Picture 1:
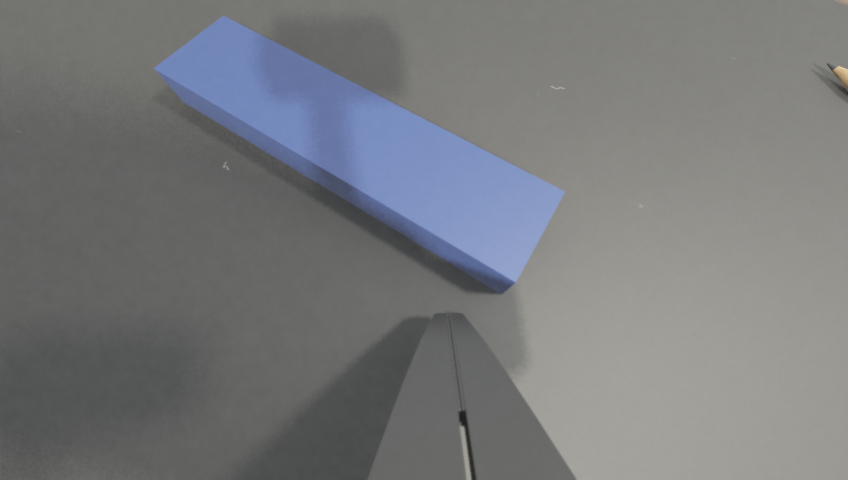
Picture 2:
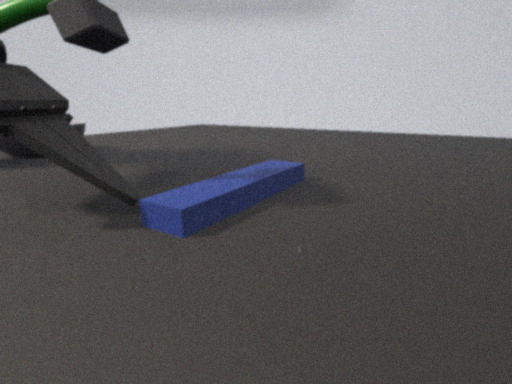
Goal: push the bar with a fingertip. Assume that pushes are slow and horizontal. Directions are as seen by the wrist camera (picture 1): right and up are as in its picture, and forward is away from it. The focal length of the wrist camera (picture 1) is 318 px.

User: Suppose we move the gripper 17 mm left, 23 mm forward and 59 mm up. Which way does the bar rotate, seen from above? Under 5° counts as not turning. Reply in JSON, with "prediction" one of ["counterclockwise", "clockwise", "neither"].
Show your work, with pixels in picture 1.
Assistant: The push goes from (447, 318) to (402, 164).
In picture 1, it goes mostly up.
The center of mass is at (348, 140).
The push's line passes right of the center of mass.
Pushing up, right of the center of mass, turns it counterclockwise.
Answer: {"prediction": "counterclockwise"}

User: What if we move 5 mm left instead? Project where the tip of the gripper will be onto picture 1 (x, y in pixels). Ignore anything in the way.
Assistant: (432, 318)

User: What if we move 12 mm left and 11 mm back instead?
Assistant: (412, 327)

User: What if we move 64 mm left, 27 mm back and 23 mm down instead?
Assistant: (210, 433)
